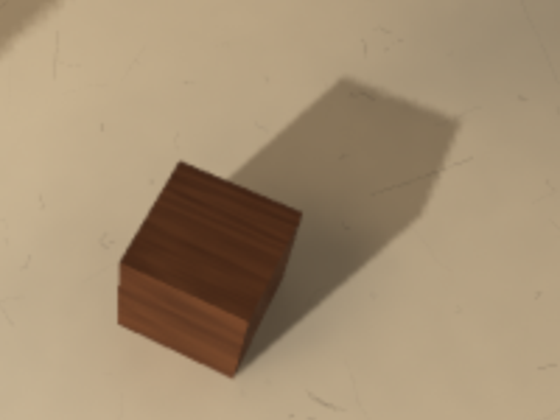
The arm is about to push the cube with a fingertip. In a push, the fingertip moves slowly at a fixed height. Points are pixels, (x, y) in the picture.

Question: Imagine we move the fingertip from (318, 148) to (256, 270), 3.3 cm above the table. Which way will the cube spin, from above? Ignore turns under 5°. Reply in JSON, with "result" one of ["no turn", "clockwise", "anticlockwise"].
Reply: {"result": "clockwise"}
